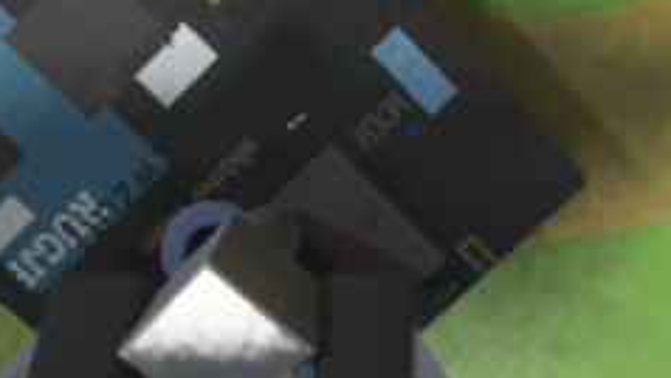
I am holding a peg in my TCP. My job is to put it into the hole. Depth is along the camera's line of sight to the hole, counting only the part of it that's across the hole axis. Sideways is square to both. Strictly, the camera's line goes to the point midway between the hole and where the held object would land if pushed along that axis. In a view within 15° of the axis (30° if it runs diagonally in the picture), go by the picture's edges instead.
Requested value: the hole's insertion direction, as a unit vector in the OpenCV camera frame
[-0.08, -0.30, 0.95]
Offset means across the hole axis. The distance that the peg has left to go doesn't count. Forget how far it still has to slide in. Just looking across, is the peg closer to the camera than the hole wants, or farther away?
closer
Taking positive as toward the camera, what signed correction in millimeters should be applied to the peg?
-6 mm
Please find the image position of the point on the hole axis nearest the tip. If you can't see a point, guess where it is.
[214, 256]
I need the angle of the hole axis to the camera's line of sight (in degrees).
20°
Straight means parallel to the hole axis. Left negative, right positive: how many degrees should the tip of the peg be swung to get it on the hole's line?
-2°
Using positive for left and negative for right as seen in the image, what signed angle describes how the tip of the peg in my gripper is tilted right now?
-2°
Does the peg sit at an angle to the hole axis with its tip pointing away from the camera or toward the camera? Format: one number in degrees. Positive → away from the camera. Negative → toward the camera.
-5
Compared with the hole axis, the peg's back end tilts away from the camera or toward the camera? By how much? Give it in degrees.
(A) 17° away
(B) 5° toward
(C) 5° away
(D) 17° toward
C
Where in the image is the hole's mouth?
[215, 254]
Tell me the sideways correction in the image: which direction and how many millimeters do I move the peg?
Left, 6 mm
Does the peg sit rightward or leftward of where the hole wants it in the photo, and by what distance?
Rightward, 6 mm
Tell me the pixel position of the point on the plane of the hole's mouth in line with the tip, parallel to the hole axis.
[271, 231]
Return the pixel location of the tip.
[270, 232]
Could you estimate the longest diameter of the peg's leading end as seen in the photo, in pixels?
60 px
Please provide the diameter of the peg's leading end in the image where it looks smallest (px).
54 px
